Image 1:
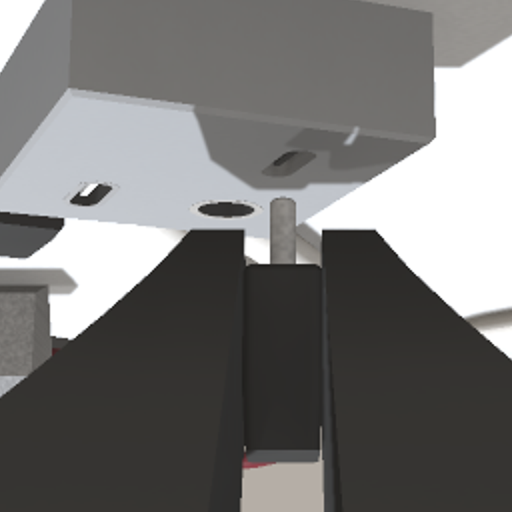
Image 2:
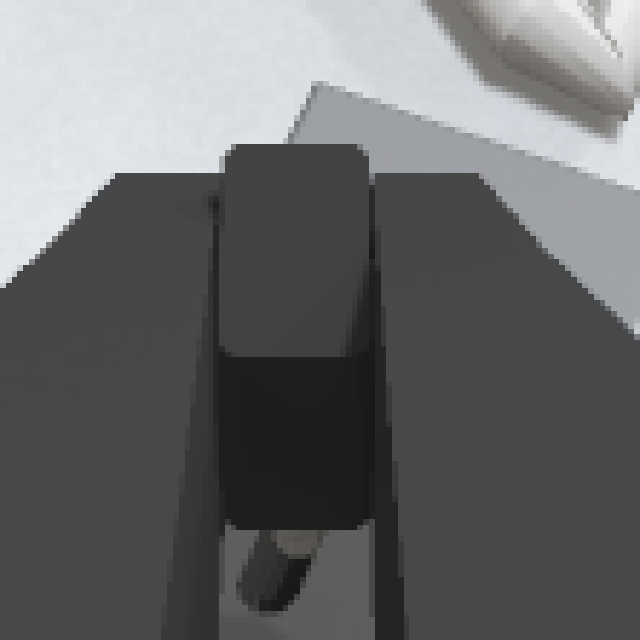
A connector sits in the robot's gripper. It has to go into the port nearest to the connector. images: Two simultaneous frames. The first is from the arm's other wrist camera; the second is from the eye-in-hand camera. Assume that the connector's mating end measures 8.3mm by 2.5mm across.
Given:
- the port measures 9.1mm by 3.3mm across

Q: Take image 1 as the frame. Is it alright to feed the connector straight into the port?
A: No. Roll the connector 22.4 degrees clockwise, as seen from its back end. Shift the connector 1.0 mm toward the viewer. Then push it straight in.
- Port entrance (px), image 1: (288,164)
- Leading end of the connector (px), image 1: (283,208)
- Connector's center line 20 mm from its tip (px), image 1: (283,411)
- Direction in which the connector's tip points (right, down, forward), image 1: [0.00, -0.96, 0.28]
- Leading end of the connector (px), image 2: (298,487)
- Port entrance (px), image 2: (289,540)
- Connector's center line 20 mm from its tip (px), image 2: (295,294)
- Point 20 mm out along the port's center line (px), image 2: (285,358)
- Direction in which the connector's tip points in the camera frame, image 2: [0.00, 0.56, 0.83]
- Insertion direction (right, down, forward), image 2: [0.00, 0.56, 0.83]
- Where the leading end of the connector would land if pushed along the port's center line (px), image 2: (298,522)
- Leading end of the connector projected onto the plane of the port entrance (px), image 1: (283,167)
